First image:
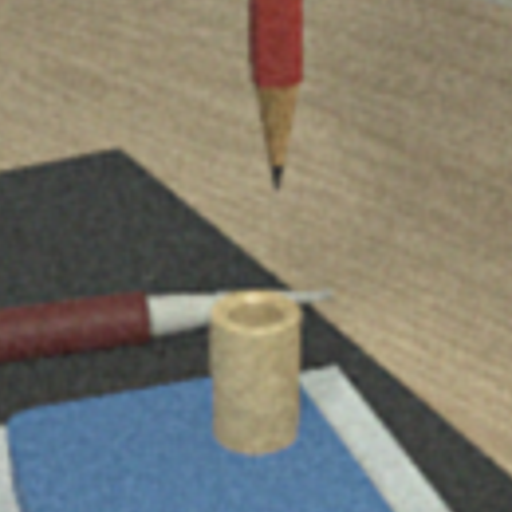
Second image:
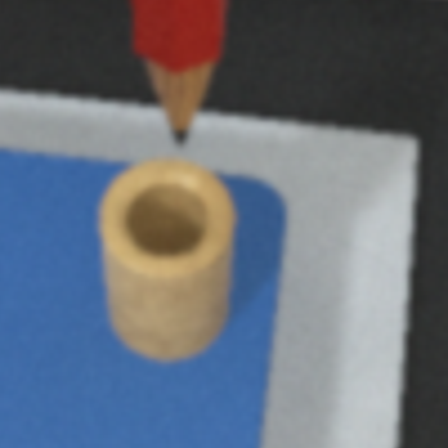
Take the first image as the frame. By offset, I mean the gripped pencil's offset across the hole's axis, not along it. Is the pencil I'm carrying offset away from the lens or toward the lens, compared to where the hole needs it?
It's offset toward the lens.
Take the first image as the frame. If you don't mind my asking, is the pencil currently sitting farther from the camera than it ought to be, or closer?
closer
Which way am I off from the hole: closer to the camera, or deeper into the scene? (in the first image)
Closer to the camera.
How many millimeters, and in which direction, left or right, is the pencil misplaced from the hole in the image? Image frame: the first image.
4.3 mm, right
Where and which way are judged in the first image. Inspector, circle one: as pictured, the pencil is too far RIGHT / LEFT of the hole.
Right
